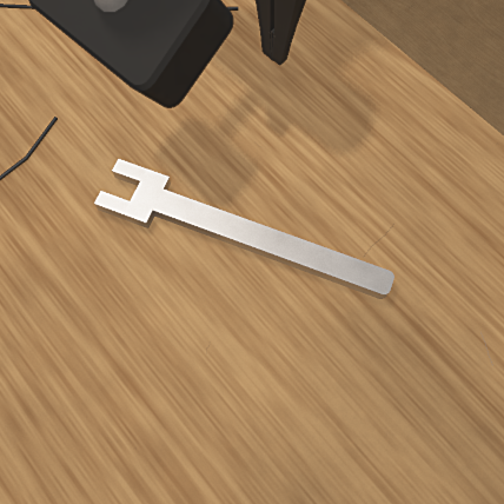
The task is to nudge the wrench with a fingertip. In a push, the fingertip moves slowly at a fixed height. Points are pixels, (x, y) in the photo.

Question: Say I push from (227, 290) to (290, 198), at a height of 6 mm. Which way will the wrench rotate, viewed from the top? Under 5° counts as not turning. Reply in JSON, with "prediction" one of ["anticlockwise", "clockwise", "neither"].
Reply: {"prediction": "anticlockwise"}
